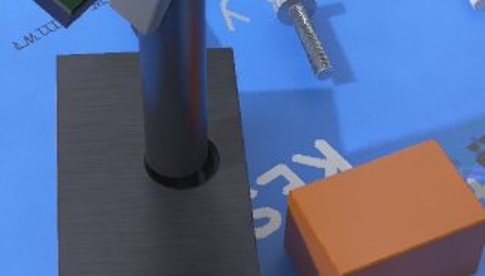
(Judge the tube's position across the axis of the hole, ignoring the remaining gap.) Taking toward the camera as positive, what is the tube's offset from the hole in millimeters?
-1.2 mm
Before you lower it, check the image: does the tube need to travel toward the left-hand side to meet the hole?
No
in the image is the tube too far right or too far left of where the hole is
too far left
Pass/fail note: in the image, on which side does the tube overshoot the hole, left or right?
Left
